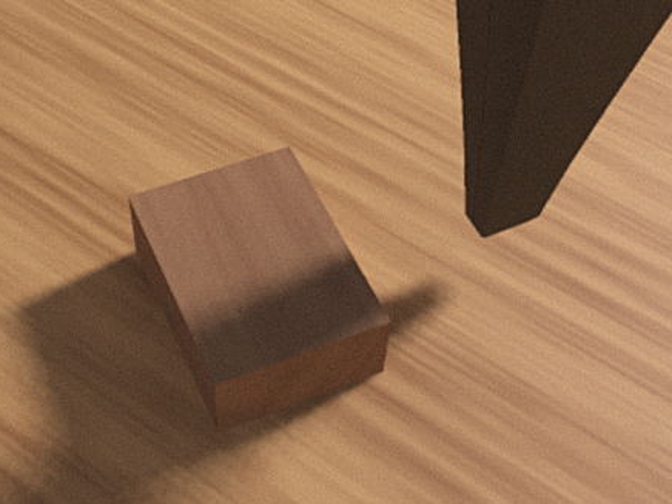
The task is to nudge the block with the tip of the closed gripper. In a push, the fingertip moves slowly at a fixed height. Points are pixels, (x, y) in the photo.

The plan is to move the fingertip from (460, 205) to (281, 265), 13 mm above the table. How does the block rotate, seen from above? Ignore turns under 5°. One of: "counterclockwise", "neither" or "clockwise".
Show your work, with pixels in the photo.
In the photo, it goes mostly left.
The center of mass is at (255, 283). Projected to the push's height, it's at (255, 273).
The push's line passes through the center of mass.
Pushing left, through the center of mass, slides it with almost no turn.
Answer: neither
